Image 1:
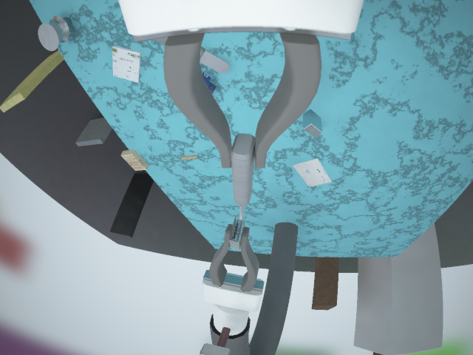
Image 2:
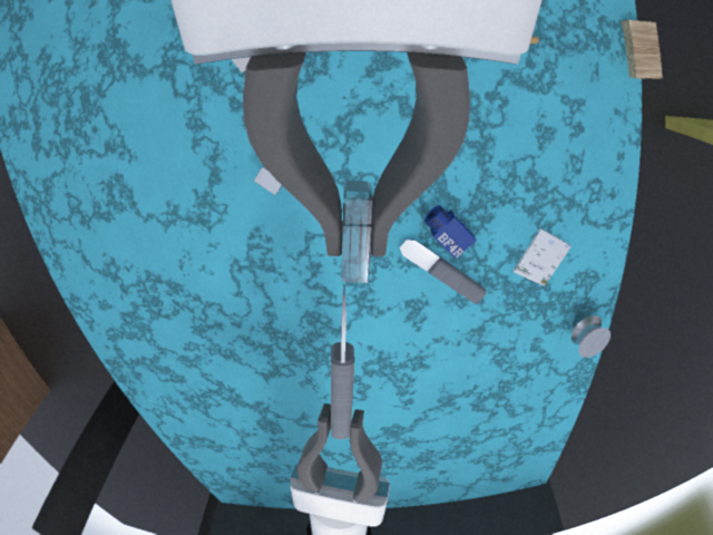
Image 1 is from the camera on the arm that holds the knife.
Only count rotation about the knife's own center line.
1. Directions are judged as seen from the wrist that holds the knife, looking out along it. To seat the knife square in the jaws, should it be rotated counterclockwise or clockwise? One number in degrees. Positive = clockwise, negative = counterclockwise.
-14

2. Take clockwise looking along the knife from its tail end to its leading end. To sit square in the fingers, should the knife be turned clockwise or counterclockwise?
Counterclockwise

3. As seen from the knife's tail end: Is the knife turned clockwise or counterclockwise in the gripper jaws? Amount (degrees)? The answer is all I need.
Clockwise, 14°

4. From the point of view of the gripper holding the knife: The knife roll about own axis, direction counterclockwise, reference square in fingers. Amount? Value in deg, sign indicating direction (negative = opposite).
-14
